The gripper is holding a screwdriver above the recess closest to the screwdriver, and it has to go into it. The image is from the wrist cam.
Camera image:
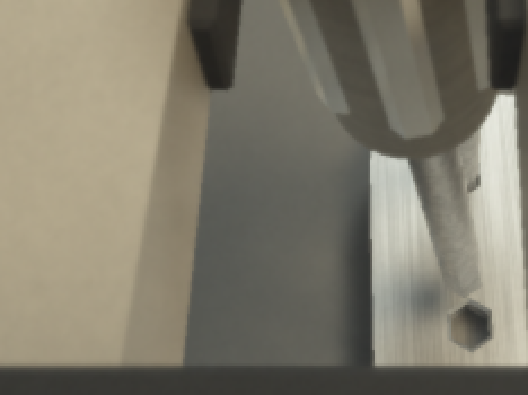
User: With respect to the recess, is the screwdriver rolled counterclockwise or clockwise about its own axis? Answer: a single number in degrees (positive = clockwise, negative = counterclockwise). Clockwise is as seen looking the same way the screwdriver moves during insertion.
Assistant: 2

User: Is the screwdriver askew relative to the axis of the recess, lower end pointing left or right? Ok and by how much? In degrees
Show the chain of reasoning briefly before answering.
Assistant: Lower end at (463, 276)
50 mm back along its center line: (427, 130)
If it were straight, that would be at (470, 132)
The difference has a component of 43.5 px left
At about 9.34 px/mm, that's 43.5 / 9.34 = 4.7 mm
Its upper end leans asin(4.7 / 50) = 5° that way, so its lower end points right
=> 5° right

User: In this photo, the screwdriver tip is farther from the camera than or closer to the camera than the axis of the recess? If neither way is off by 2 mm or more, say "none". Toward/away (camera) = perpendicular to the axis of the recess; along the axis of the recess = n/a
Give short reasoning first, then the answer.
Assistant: Lower end at (463, 276), recess at (469, 324)
Gap along the axis ≈ 9.5 mm
Pushed straight in, it lands at (462, 296)
Its miss has a component of 26.9 px farther from the camera
Scale that way ≈ 7.27 px/mm
Offset = 26.9 / 7.27 = 3.7 mm
=> Farther
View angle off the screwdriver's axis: 17°
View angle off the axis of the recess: 15°
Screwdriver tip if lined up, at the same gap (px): (471, 305)
